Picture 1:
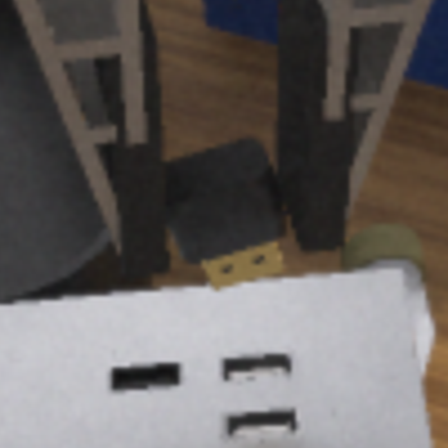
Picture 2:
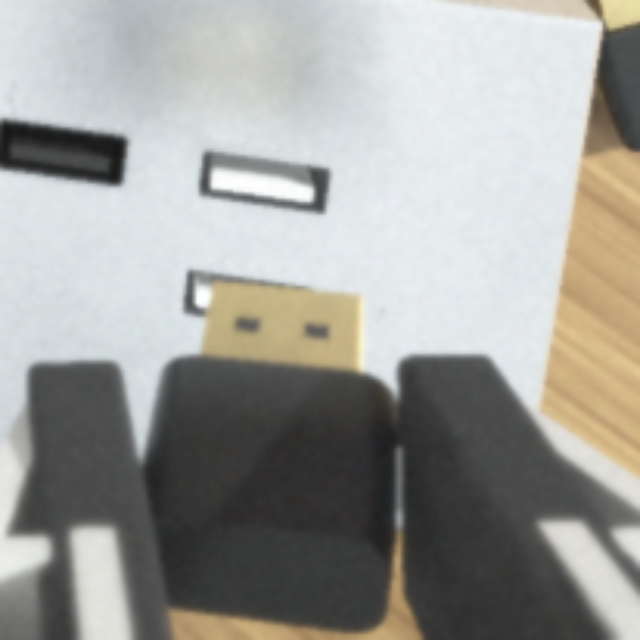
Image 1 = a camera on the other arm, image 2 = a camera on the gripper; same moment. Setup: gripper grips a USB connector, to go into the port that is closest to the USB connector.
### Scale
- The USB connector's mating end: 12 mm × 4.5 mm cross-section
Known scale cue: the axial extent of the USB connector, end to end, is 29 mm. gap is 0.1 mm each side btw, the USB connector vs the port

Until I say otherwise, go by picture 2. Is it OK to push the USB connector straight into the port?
No. Swing the USB connector's rear end 9° right and 7° to the near side, pivoting on its tip. Turn it 8° clockwise, as seen from its rear end. Then push it straight in.
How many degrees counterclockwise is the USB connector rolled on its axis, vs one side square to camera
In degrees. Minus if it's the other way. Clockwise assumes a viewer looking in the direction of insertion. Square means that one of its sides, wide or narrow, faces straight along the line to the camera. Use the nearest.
6
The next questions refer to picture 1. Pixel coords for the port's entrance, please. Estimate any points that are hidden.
(256, 366)
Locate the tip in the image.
(246, 270)
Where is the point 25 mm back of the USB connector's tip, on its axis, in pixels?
(216, 187)
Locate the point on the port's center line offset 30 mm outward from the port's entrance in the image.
(244, 255)
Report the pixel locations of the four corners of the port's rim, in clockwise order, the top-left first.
(221, 359), (289, 352), (291, 374), (222, 380)
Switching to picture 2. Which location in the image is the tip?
(286, 309)
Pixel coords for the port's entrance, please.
(264, 182)
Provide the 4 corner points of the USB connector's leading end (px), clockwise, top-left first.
(211, 279), (363, 292), (363, 341), (213, 326)
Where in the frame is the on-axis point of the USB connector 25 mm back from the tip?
(263, 527)
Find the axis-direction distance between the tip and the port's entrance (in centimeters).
2.65 cm
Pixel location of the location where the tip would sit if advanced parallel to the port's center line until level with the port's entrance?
(263, 182)
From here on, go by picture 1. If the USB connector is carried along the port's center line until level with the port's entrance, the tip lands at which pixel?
(256, 366)
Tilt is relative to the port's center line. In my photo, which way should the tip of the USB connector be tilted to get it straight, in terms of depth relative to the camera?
Toward the camera
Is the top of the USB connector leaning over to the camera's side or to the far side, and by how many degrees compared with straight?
To the camera's side, 10 degrees.
